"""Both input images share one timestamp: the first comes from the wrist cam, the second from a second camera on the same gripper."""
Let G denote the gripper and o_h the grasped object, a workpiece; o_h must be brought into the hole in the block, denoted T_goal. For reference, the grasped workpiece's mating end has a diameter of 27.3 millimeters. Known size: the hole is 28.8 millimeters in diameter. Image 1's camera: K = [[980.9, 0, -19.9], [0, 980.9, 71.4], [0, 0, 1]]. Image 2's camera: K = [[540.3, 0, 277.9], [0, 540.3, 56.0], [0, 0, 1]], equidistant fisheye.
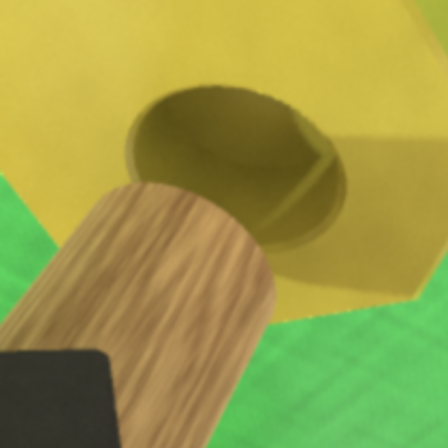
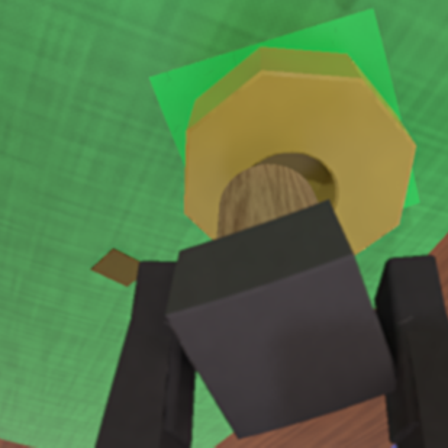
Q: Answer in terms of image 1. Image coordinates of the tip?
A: (176, 266)
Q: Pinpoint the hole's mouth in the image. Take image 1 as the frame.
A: (230, 173)
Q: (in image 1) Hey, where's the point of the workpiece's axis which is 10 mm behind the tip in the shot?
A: (145, 315)
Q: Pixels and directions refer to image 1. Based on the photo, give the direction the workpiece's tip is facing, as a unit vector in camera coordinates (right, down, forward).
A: [0.54, -0.49, 0.69]
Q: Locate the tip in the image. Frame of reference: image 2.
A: (268, 210)
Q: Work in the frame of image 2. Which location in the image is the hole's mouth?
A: (289, 196)
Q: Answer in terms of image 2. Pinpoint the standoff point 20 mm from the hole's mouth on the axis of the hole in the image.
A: (293, 233)
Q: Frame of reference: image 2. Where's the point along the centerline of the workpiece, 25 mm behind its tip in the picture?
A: (274, 250)
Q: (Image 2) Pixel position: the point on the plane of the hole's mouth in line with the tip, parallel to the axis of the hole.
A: (267, 186)
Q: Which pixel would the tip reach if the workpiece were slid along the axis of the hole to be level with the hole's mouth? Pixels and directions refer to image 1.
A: (199, 200)
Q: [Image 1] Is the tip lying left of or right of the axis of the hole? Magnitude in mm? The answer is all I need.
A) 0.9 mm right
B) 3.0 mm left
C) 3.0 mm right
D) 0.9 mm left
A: B
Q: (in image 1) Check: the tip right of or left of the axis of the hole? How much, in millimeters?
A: left, 3.0 mm
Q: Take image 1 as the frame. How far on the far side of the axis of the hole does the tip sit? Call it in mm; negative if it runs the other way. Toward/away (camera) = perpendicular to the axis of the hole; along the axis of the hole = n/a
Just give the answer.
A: 7.0
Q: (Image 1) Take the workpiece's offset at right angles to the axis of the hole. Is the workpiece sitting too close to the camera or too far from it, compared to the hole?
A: Too far
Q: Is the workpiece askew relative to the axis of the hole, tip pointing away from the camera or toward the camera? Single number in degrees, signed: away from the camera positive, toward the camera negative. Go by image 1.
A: 1
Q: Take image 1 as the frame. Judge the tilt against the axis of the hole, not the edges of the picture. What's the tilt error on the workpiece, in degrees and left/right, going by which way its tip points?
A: 10° right
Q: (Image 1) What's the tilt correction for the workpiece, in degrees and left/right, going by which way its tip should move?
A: 10° left
